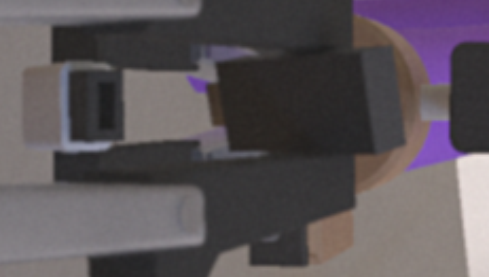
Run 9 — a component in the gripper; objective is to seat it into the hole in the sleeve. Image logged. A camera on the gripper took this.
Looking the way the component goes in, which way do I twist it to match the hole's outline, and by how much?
Clockwise, 10.9°
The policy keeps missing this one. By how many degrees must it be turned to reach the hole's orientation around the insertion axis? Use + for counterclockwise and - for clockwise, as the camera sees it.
-10.9°
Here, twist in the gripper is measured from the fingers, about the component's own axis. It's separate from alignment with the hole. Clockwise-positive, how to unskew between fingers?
+10.9°
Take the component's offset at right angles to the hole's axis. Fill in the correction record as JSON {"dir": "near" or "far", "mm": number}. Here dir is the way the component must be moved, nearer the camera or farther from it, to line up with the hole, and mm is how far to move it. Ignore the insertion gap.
{"dir": "near", "mm": 9.4}
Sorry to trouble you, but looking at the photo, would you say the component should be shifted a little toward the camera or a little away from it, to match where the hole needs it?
toward
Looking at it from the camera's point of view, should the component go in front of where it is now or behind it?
front
